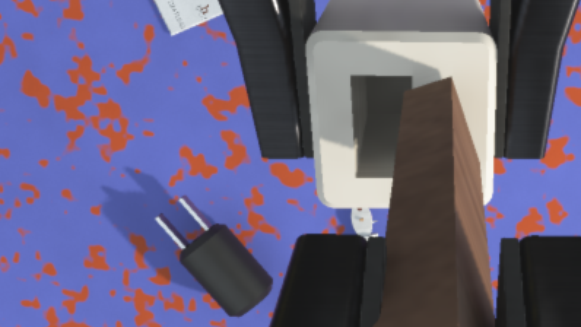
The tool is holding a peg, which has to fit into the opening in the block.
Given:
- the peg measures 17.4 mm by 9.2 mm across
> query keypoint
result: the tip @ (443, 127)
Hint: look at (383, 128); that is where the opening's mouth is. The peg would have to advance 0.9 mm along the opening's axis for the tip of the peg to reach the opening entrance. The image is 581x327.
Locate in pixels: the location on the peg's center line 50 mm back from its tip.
(442, 248)
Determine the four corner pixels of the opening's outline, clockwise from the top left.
(350, 75), (412, 75), (414, 178), (355, 177)
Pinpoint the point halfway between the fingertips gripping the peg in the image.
(443, 300)
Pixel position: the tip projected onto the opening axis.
(383, 129)
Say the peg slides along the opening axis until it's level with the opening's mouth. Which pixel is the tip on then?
(442, 126)
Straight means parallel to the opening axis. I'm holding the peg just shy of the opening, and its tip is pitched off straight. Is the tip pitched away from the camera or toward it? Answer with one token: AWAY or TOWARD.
TOWARD
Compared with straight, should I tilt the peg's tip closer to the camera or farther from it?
Farther from the camera.
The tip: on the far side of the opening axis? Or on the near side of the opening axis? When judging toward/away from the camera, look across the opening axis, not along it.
Near side
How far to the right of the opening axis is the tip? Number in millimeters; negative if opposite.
11.2
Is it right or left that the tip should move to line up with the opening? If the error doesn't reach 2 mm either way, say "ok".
Left
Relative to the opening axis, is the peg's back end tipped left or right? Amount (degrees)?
Left, 1°
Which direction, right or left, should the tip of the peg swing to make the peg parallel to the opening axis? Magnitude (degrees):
Left, 1°
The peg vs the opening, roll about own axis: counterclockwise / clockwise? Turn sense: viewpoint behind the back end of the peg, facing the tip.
Counterclockwise
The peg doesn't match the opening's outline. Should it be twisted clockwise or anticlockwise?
clockwise
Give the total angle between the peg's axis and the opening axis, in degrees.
3°
